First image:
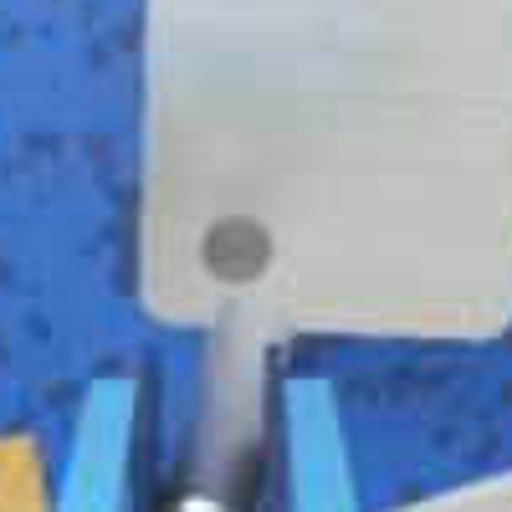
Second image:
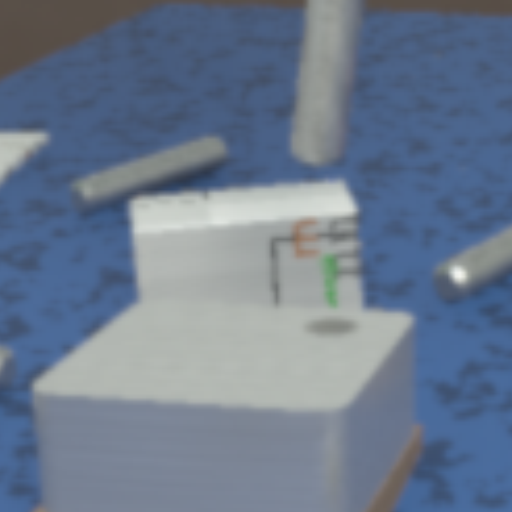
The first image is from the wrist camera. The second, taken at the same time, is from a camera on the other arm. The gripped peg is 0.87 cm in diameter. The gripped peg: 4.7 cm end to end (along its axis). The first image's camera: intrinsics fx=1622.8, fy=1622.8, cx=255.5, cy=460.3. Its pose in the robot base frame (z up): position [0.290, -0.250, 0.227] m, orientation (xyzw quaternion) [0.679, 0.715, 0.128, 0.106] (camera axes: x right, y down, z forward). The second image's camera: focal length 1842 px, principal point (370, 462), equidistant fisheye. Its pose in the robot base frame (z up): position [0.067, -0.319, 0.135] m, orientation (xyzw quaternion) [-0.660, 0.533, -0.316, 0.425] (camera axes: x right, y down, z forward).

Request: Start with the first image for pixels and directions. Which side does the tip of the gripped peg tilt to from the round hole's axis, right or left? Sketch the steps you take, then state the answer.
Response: Tip at (254, 320)
30 mm back along its center line: (221, 455)
If it were straight, that would be at (259, 426)
The difference has a component of 38.7 px left
At about 10.56 px/mm, that's 38.7 / 10.56 = 3.7 mm
Its tail end leans asin(3.7 / 30) = 7° that way, so its tip points right
Final answer: right

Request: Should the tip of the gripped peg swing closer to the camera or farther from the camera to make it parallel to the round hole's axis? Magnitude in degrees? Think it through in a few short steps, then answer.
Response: If it were straight, the gripped peg would be seen about 20° from end-on
It's seen about 26° from end-on
Its tail end leans 26 - 20 = 6° farther from the camera, so its tip points closer to the camera
Final answer: 6 deg farther
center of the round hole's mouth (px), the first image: (237, 250)
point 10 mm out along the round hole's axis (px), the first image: (237, 275)
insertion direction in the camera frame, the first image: [-0.02, -0.41, 0.91]
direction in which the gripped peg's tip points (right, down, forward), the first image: [0.10, -0.50, 0.86]
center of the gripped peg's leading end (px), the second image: (316, 161)
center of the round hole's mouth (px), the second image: (331, 326)
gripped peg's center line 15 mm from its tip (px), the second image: (328, 67)
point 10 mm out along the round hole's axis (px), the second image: (330, 266)
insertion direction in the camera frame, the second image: [0.01, 0.93, 0.35]
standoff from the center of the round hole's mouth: 27.0 mm
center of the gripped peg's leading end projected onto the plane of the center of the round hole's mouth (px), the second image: (320, 326)
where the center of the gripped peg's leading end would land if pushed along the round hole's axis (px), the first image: (250, 248)
